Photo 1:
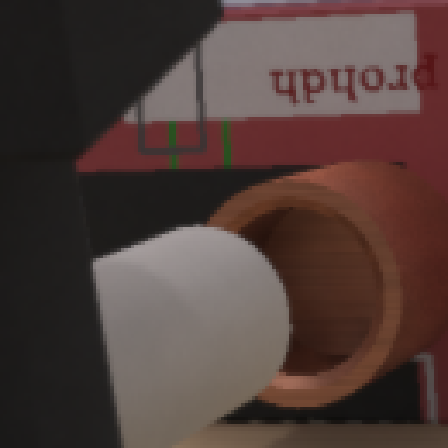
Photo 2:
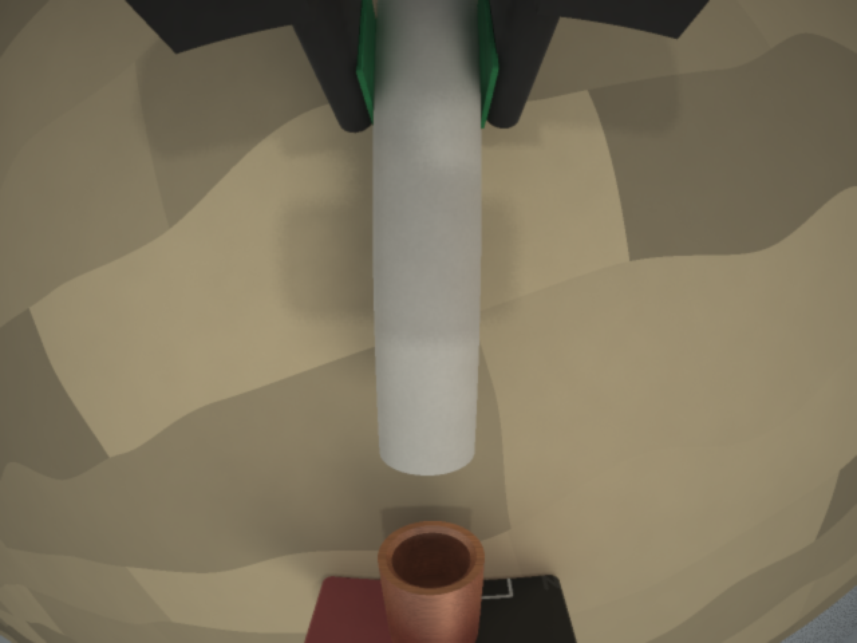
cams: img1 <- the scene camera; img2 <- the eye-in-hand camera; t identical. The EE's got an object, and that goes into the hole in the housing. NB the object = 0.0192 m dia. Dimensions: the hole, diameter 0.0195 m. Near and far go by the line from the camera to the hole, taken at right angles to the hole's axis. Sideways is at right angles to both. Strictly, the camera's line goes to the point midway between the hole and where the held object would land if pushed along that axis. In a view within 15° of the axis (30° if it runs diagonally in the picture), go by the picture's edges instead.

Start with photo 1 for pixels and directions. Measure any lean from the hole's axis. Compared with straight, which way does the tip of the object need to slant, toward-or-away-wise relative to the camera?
Away from the camera
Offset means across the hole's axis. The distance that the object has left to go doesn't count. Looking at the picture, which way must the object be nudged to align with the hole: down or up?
Down
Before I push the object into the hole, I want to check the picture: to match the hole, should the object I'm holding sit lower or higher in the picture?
lower
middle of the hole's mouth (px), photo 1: [292, 292]
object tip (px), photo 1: [204, 318]
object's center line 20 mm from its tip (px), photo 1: [134, 352]
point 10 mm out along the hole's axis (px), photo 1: [267, 303]
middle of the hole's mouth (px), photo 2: [431, 554]
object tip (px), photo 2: [427, 449]
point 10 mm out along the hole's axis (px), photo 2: [430, 526]
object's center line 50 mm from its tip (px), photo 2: [427, 190]
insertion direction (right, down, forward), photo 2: [0.03, 0.97, 0.24]
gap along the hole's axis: 32.3 mm
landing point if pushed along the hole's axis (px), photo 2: [430, 557]
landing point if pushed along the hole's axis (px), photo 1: [292, 283]
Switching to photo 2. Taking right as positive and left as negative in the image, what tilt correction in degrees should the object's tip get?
2°
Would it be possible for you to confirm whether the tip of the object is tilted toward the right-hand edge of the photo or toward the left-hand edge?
It is tilted toward the left-hand edge.
